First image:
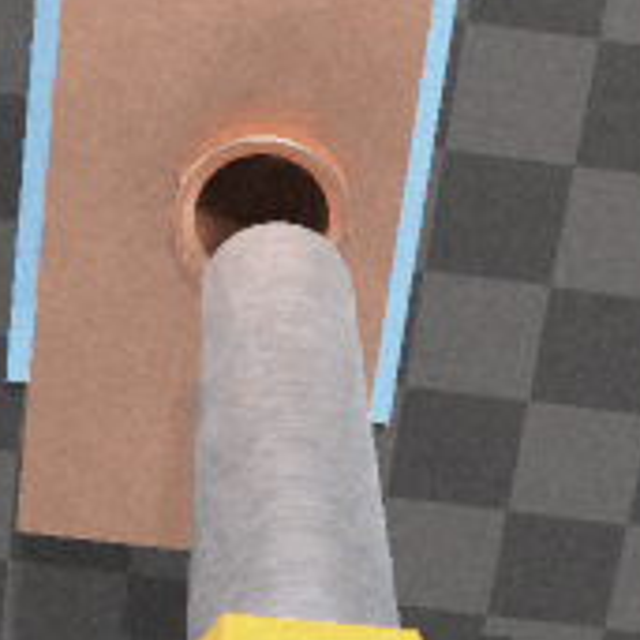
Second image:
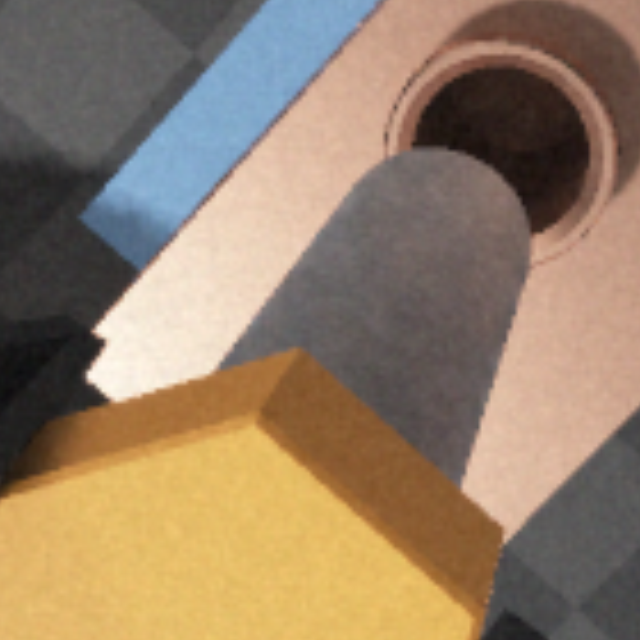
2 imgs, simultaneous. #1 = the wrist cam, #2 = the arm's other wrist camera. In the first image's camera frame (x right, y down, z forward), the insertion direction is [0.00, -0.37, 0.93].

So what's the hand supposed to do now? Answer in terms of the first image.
Shift the grasped rod 0.0024 m left and 0.0037 m away from the camera. Then push it straight in.
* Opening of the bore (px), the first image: [261, 222]
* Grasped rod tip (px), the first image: [276, 293]
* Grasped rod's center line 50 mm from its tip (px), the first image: [286, 496]
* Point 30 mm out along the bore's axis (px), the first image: [256, 307]
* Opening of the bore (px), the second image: [499, 157]
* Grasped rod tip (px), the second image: [432, 246]
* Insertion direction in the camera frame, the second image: [0.06, -0.30, 0.95]
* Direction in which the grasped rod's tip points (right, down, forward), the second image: [0.08, -0.27, 0.96]
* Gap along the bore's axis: 0.0339 m
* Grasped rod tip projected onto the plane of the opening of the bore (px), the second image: [460, 170]
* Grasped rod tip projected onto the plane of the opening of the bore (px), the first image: [279, 197]
